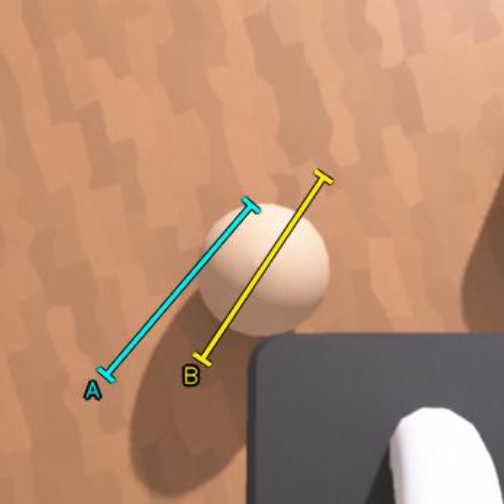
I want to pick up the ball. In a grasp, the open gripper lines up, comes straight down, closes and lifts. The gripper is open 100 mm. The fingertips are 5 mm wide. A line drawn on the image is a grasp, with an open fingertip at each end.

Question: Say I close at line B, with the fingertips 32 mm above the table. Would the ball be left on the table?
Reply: No
